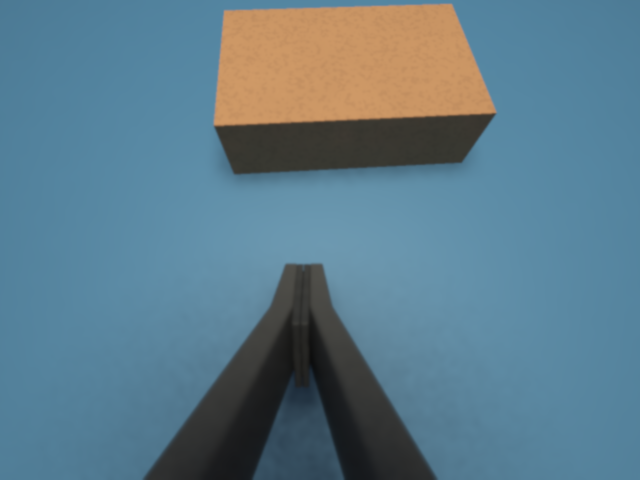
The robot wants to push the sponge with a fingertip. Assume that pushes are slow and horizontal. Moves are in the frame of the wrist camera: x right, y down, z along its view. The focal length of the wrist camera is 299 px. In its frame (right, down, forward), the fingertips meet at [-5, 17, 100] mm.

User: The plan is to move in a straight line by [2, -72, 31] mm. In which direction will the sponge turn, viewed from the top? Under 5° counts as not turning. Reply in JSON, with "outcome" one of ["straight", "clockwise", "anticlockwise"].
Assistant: {"outcome": "clockwise"}
